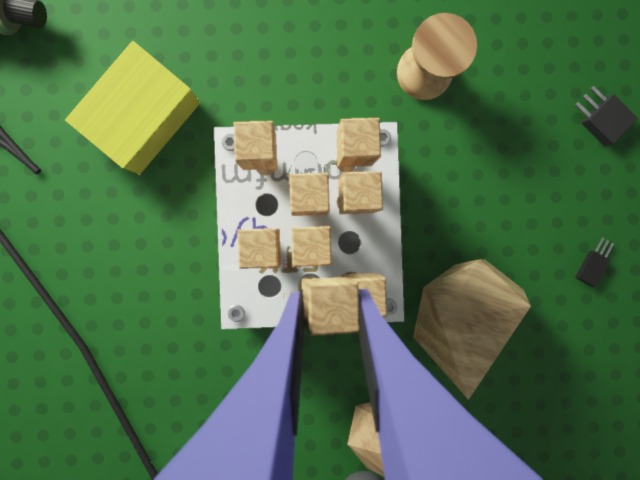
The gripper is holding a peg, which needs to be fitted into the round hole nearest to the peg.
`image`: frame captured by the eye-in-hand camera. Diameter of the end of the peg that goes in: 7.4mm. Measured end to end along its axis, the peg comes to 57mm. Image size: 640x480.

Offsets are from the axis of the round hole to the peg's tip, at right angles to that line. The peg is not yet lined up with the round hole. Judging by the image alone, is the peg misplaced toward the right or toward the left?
Toward the left

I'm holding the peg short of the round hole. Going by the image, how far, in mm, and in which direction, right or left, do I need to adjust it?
0.7 mm, right

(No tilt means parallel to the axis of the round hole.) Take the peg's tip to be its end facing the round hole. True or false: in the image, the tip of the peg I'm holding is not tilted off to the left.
False

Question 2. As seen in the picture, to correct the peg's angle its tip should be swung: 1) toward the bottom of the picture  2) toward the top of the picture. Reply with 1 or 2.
2

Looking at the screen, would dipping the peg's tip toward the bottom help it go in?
No
